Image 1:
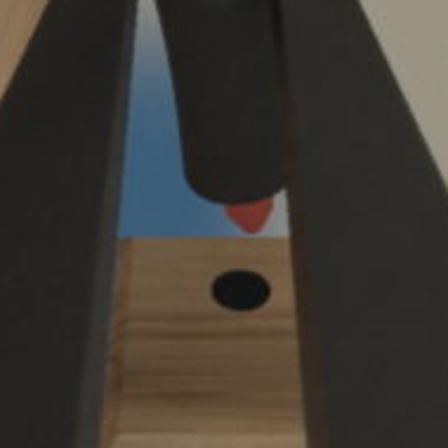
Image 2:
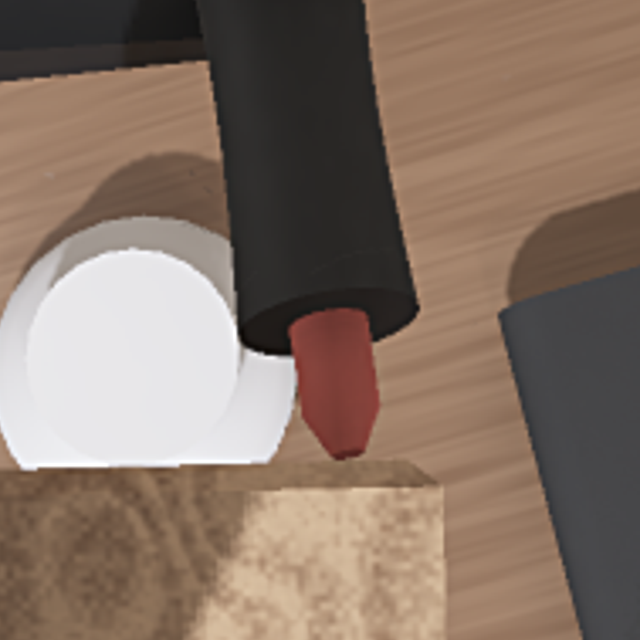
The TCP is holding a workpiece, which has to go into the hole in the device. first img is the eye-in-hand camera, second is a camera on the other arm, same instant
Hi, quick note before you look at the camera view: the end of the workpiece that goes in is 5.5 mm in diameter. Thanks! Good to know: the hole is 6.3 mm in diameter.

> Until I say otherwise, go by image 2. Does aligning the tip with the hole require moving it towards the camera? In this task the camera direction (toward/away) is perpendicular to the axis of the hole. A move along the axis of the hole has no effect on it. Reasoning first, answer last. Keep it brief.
Image 2: tip at (347,454), hole at (249,501)
Image 1: tip at (252,226), hole at (240,289)
Let g be the gap along the axis, d the offset away from image 2's camera, and s the offset to the right in image 2
s ≈ 6.9 mm
In image 2 it looks 3.0 mm out along the axis: 0.99 g - 0.1 d = 3.0
In image 1 it looks 1.0 mm across the axis (right is positive): -1.0 d + 0.02 s = 1.0
Solving: g = 2.9 mm, d = -0.9 mm
So: no
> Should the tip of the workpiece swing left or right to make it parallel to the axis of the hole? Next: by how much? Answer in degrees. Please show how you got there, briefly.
Tip at (347,454)
30 mm back along its center line: (287,47)
If it were straight, that would be at (338,14)
The difference has a component of 51.1 px left
At about 14.36 px/mm, that's 51.1 / 14.36 = 3.6 mm
Its back end leans asin(3.6 / 30) = 7° that way, so its tip points right
So: left, 7°
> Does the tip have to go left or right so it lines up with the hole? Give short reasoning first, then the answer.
Tip at (347,454), hole at (249,501)
Gap along the axis ≈ 2.9 mm
Pushed straight in, it lands at (348,496)
Its miss has a component of 99.4 px right
Scale that way ≈ 14.39 px/mm
Offset = 99.4 / 14.39 = 6.9 mm
So: left
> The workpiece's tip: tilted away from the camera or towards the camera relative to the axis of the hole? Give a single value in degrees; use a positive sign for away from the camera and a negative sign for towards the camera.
-9
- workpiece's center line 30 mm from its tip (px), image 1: (215,8)
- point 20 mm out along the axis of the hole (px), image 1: (246,133)
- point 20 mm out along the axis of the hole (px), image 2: (242,212)
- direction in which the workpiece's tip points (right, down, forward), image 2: [0.13, 0.98, -0.12]
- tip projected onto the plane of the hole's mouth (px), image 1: (251,247)
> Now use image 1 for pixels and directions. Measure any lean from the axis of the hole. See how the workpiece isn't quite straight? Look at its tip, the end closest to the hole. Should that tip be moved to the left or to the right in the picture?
Left
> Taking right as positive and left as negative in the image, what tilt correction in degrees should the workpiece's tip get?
-9°
